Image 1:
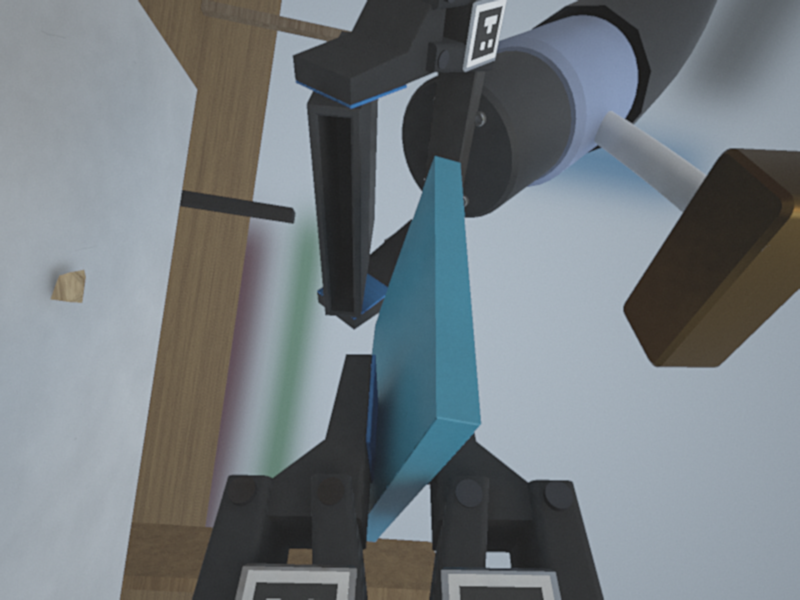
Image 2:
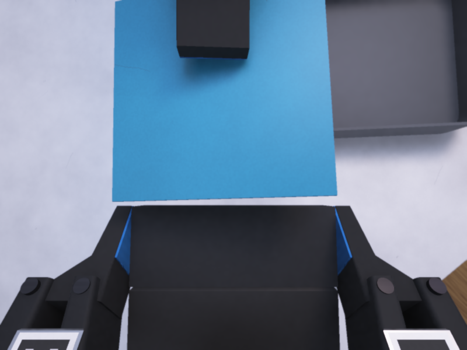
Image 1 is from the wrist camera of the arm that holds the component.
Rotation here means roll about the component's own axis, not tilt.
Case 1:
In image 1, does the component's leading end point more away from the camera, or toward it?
away
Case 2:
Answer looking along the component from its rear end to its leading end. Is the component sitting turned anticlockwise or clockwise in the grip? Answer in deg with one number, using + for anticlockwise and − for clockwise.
-14
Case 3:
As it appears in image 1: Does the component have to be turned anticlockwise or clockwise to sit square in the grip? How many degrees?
anticlockwise, 14 degrees
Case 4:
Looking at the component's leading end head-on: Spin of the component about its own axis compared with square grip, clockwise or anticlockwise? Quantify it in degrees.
anticlockwise, 14 degrees
